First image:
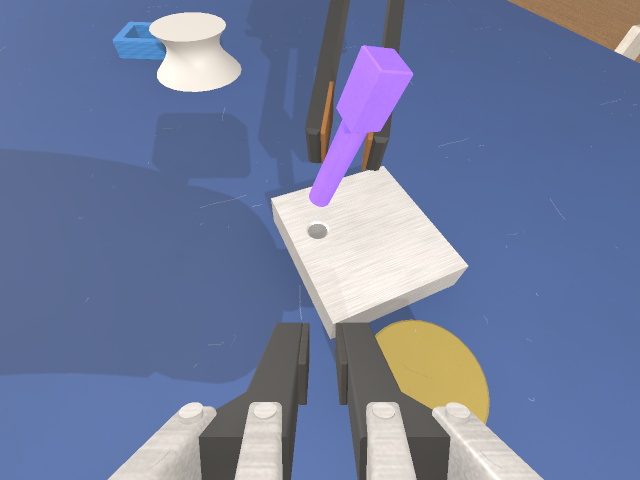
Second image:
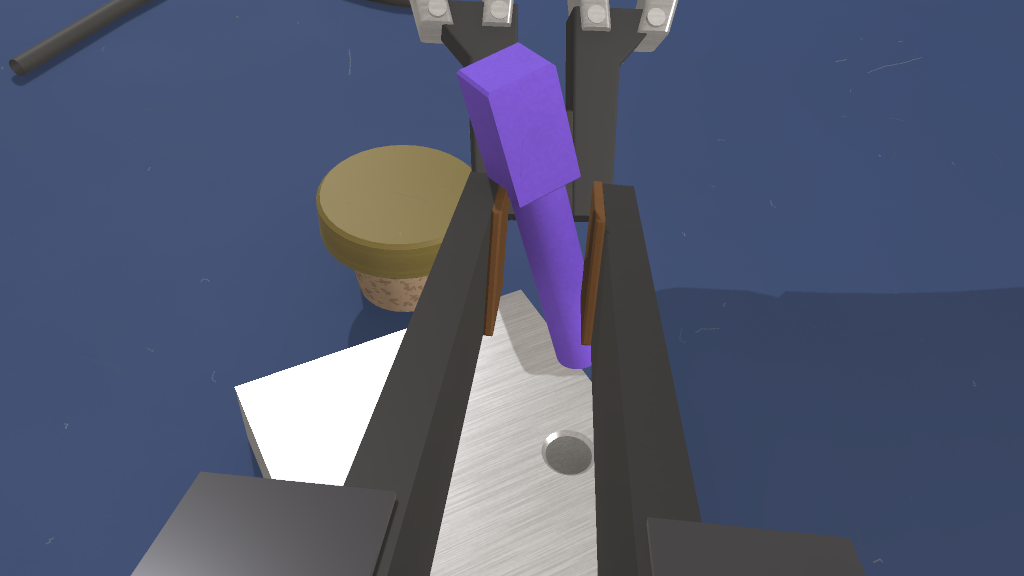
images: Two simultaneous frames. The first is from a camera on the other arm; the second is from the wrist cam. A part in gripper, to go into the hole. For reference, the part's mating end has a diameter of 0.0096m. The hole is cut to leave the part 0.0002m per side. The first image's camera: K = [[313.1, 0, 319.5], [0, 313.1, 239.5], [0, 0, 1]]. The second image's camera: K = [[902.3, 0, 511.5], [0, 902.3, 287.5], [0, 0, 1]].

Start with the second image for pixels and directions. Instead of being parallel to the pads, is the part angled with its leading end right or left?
right
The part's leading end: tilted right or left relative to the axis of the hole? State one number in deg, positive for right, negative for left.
+16.4
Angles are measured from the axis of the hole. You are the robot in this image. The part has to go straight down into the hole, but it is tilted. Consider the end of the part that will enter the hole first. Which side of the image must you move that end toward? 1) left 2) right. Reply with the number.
1
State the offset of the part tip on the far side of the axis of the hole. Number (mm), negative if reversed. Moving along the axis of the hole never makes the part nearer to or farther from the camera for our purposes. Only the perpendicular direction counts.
+4.1
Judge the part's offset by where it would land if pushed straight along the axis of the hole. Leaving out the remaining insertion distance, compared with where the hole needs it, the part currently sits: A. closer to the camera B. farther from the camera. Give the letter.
B
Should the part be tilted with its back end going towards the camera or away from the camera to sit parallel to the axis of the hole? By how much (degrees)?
towards, 0.4°
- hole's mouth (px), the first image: (317, 230)
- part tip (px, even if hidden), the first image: (318, 199)
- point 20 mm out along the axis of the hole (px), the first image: (319, 203)
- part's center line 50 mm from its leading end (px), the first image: (367, 101)
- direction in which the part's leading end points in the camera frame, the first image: [-0.31, 0.51, 0.80]
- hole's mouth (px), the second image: (569, 452)
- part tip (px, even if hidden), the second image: (581, 355)
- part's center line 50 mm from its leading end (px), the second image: (524, 142)
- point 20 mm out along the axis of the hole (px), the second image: (578, 392)
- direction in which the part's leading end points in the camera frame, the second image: [0.23, 0.74, 0.63]
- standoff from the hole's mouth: 26.5 mm
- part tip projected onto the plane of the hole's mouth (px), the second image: (569, 436)
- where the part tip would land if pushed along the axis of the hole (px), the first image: (316, 236)
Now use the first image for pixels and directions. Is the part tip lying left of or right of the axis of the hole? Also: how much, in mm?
left, 0.4 mm
